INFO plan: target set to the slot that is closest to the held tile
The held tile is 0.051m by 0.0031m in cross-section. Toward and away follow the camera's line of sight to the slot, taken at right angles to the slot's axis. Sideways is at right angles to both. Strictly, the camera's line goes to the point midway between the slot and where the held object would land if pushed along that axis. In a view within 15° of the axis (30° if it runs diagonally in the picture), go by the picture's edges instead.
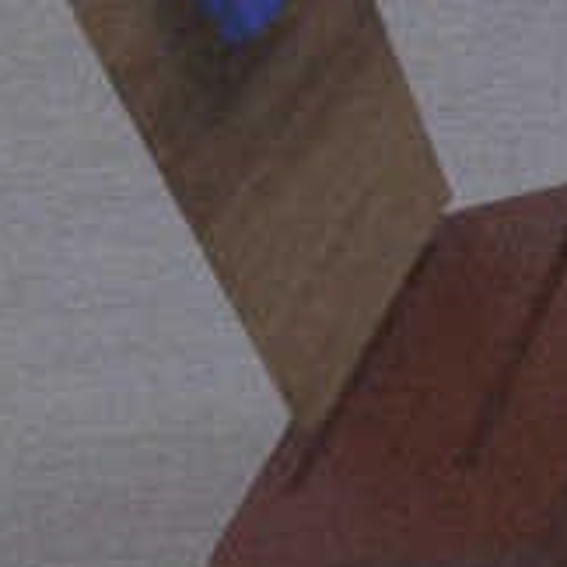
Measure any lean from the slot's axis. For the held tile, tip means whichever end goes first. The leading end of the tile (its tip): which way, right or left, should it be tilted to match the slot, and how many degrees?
Right, 8°
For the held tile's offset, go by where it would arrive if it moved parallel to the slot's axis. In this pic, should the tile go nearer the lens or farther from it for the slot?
Nearer
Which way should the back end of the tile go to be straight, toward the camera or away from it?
Away from the camera, by 8°.
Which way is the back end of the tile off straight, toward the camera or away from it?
Toward the camera, by 8°.
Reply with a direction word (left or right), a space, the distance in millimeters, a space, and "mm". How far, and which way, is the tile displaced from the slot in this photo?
right 6.0 mm
